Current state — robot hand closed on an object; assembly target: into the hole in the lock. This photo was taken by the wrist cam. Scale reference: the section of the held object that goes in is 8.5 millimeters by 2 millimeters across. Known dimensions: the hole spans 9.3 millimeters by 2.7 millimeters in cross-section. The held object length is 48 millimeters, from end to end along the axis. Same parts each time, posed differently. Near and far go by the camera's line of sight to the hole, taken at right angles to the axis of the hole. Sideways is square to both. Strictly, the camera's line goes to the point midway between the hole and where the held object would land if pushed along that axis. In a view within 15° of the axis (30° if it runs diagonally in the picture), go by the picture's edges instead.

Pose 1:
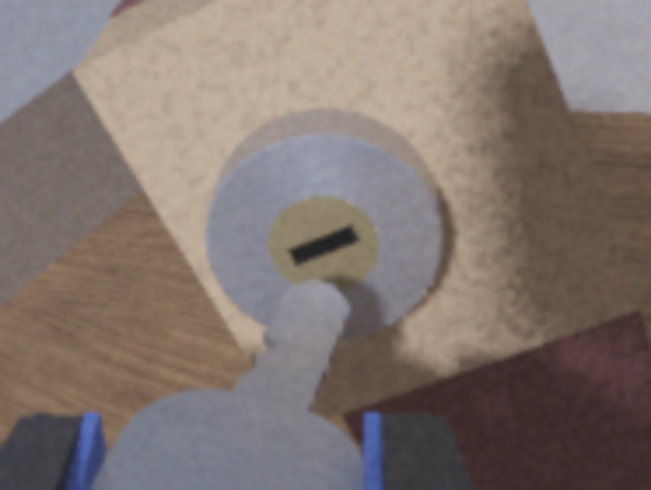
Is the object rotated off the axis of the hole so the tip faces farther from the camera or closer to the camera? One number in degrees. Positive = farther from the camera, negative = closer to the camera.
-8
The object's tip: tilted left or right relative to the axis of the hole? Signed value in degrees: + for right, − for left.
13
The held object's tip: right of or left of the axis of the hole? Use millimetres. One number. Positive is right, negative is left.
0.2
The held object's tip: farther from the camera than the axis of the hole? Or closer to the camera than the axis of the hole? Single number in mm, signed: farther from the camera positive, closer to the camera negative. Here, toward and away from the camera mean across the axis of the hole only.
0.1
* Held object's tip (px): (321, 288)
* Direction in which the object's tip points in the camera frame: [0.26, -0.66, 0.71]

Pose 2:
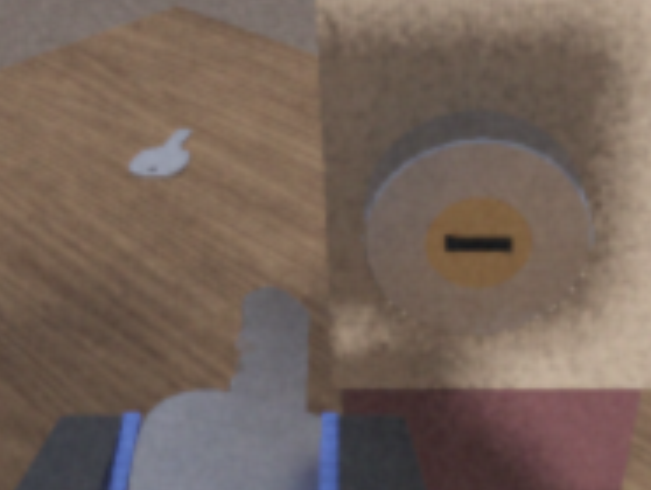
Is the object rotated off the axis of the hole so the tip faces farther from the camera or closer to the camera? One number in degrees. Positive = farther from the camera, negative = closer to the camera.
-1
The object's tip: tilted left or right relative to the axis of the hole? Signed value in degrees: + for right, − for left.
-3
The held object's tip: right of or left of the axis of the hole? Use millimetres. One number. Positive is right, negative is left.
-26.3
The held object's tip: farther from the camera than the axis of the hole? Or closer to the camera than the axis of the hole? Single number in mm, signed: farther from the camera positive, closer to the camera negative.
-0.7
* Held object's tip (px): (274, 294)
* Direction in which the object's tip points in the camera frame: [0.00, -0.64, 0.77]

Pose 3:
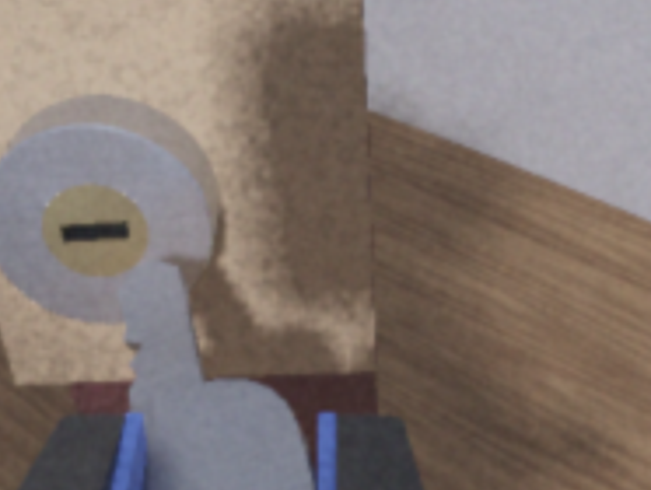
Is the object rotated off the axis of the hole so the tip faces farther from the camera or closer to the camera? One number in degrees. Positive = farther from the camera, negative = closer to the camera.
-4
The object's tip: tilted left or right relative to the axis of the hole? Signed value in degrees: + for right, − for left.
-17
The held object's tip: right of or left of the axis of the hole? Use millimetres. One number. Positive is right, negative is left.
7.7
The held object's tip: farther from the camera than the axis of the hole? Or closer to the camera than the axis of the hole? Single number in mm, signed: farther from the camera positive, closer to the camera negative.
-3.8
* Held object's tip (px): (146, 268)
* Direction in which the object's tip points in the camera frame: [-0.24, -0.74, 0.63]

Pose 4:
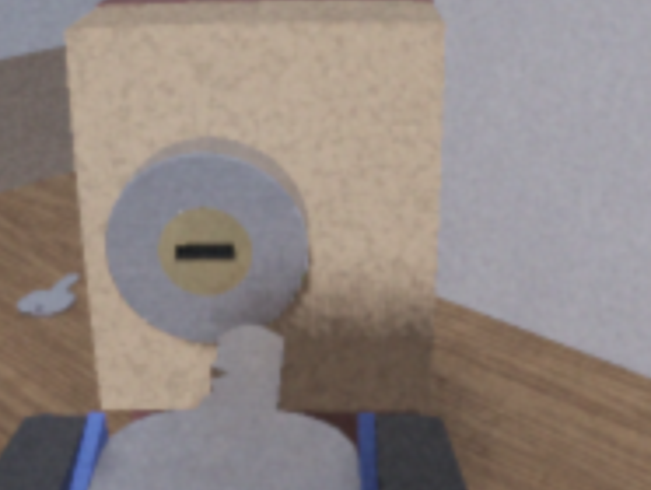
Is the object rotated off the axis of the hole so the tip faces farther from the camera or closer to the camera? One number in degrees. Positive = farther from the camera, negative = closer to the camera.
0
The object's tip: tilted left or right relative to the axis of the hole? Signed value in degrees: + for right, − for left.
0
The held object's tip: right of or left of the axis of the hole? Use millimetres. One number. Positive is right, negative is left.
8.8
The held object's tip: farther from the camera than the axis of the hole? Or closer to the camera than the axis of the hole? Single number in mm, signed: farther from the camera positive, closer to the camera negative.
-2.5
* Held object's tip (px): (251, 333)
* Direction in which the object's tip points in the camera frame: [0.00, -0.47, 0.88]

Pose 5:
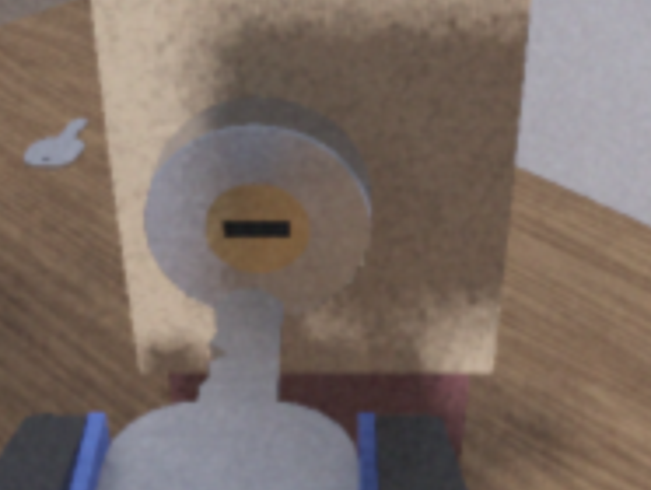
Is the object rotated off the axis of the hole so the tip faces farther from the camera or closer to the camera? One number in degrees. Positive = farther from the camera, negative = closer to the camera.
0
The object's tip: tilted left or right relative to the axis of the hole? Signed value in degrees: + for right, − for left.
0
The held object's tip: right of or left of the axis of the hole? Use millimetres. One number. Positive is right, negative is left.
0.0
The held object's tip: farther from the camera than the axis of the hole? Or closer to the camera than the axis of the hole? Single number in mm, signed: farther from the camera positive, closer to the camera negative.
0.0
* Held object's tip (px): (249, 294)
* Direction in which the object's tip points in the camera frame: [0.00, -0.64, 0.77]

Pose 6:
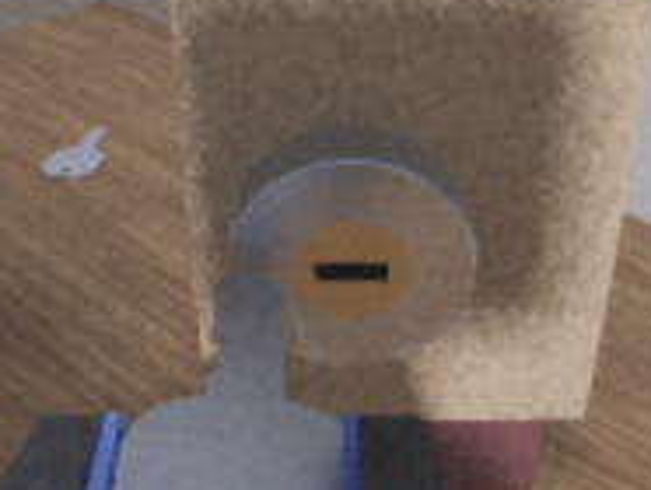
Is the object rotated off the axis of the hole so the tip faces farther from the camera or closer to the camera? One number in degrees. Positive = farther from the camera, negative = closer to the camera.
-6
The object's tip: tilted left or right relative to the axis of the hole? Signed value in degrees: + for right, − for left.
-4
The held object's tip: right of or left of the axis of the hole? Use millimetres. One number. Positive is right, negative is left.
-13.1
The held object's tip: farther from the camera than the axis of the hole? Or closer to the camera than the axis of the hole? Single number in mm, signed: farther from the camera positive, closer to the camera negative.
0.0
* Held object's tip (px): (244, 275)
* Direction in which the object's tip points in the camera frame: [-0.06, -0.71, 0.70]

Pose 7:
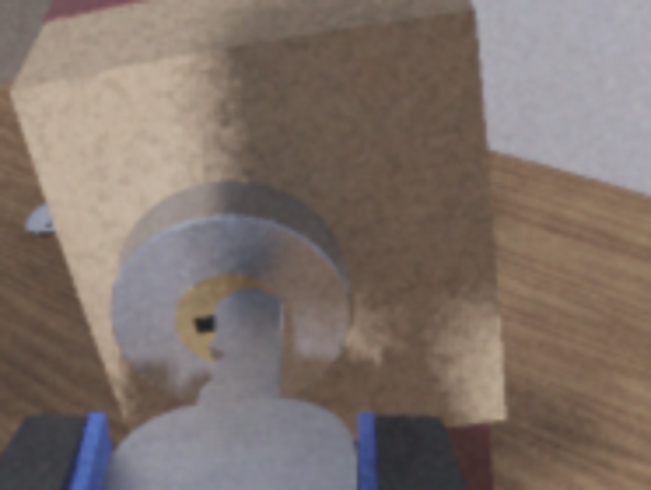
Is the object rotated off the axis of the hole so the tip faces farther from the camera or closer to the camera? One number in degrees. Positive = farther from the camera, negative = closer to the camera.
0
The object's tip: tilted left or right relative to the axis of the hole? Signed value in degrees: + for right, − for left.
3
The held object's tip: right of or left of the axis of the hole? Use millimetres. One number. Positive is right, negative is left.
2.4
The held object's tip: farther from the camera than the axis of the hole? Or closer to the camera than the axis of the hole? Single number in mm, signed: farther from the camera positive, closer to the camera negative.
-5.9
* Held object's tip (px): (249, 294)
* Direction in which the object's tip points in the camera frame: [0.00, -0.64, 0.77]

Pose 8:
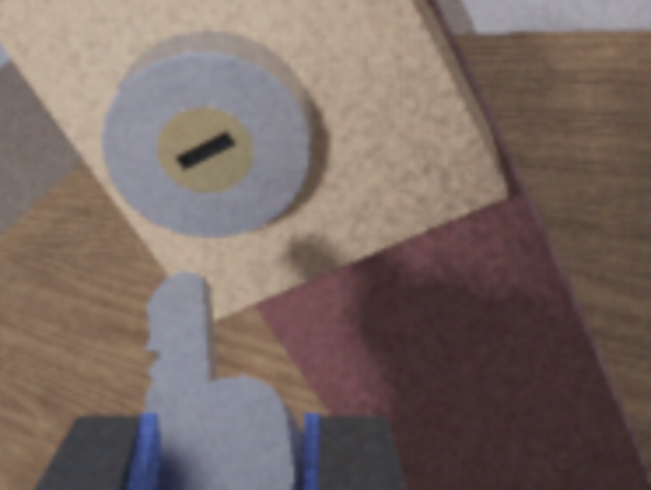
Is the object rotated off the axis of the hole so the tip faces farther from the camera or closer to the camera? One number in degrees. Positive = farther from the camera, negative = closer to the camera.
-3
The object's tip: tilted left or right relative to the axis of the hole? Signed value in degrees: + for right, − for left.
-9
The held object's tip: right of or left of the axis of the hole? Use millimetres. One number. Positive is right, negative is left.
0.0
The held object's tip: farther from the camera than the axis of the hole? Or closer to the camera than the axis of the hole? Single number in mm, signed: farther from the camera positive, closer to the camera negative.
1.4
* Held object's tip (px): (176, 280)
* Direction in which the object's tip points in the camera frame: [-0.13, -0.70, 0.70]
